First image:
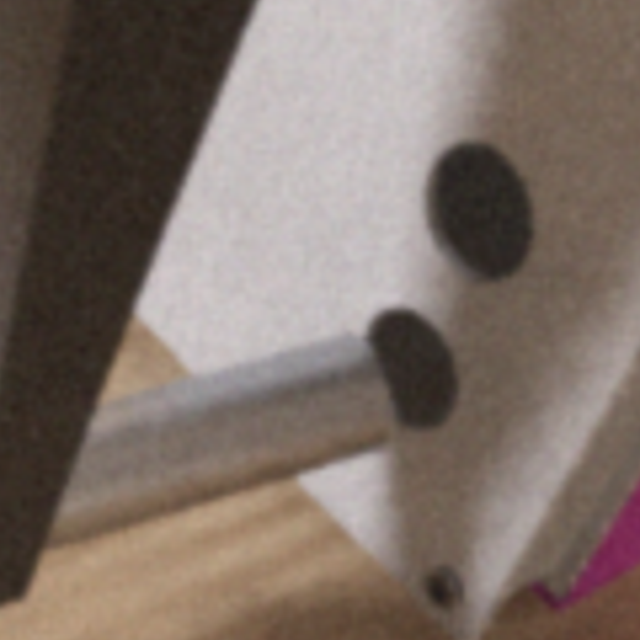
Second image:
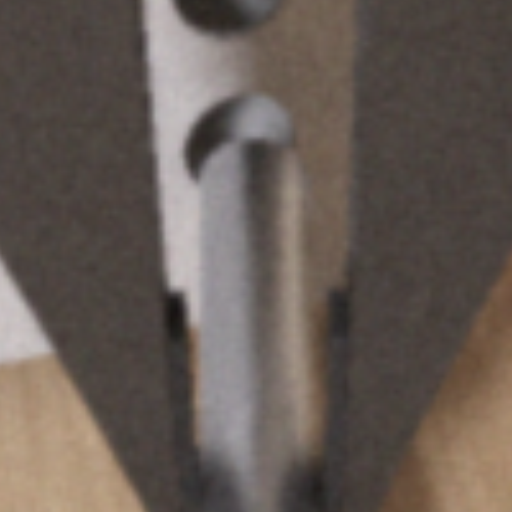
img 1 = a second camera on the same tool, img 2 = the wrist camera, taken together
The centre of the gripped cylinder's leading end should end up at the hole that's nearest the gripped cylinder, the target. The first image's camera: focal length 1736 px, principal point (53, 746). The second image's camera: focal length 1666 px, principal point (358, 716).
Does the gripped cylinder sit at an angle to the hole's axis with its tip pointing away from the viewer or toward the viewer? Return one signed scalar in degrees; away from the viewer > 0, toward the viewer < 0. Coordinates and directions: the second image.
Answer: -2

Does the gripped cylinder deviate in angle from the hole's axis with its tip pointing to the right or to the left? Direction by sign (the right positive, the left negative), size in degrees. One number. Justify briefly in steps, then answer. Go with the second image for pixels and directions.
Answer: Tip at (255, 182)
30 mm back along its center line: (259, 397)
If it were straight, that would be at (335, 361)
The difference has a component of 84.7 px to the left
At about 10.24 px/mm, that's 84.7 / 10.24 = 8.3 mm
Its rear end leans asin(8.3 / 30) = 16° that way, so its tip points to the right
Answer: 16
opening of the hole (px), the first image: (408, 369)
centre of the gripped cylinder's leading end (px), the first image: (360, 392)
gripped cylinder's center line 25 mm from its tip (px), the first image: (122, 463)
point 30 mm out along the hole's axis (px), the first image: (175, 482)
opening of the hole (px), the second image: (239, 147)
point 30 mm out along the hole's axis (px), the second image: (316, 318)
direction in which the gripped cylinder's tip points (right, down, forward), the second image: [-0.05, -0.87, 0.50]
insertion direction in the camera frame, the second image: [-0.30, -0.76, 0.58]
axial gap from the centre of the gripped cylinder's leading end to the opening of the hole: 6.6 mm
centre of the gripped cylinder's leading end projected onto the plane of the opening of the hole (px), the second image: (239, 147)
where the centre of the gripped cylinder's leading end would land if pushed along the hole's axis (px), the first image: (408, 369)
